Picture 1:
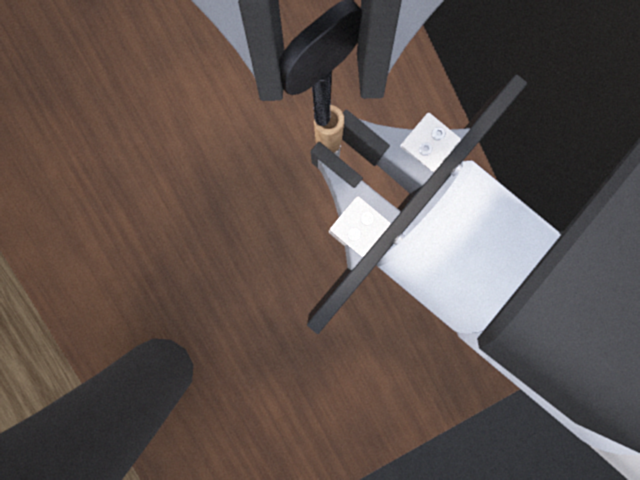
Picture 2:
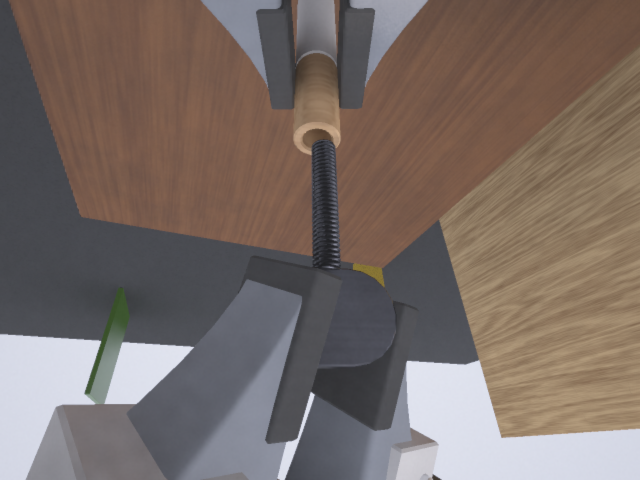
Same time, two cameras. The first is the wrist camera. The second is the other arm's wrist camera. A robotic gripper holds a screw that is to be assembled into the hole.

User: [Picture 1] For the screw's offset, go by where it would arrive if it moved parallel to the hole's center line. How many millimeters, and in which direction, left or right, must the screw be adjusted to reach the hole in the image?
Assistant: 2 mm, right
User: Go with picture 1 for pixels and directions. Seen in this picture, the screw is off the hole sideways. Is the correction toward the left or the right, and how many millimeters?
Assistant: Toward the right, 2 mm
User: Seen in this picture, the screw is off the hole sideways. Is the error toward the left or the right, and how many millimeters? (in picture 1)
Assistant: Toward the left, 2 mm
